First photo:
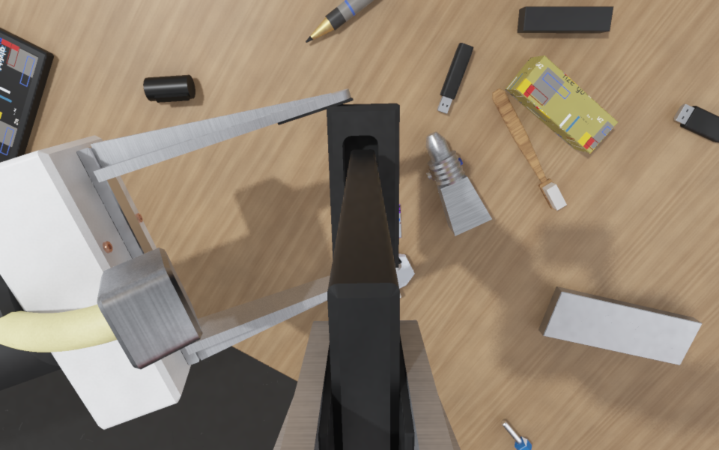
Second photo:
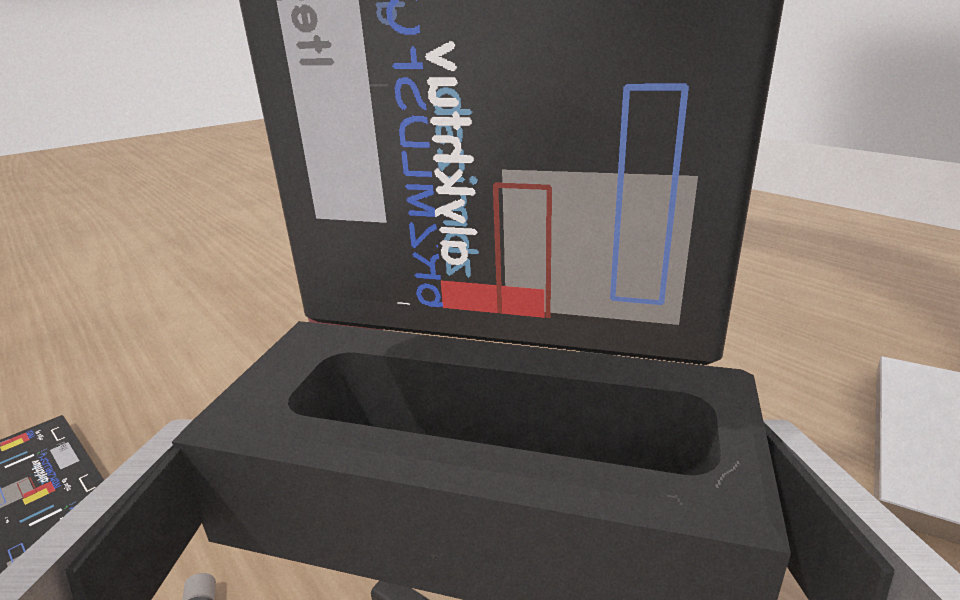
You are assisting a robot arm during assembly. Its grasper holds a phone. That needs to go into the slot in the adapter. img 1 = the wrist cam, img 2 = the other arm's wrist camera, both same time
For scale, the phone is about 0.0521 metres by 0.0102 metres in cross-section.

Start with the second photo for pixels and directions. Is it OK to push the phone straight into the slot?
Yes. It's lined up and straight, so guide it straight in.
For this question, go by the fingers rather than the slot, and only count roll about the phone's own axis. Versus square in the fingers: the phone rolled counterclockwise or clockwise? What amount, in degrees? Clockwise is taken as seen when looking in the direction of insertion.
0 deg
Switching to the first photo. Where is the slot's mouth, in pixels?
(361, 199)
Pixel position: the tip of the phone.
(363, 209)
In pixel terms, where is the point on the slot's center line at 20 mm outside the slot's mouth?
(361, 211)
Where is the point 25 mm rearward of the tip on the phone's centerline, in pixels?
(364, 226)
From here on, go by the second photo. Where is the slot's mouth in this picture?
(493, 403)
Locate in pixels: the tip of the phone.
(502, 327)
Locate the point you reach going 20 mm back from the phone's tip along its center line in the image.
(497, 174)
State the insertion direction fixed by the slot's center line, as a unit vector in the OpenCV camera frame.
[0.05, 0.88, 0.47]
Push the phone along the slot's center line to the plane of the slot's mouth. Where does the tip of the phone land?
(505, 400)
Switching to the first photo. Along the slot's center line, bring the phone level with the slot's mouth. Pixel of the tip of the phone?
(363, 202)
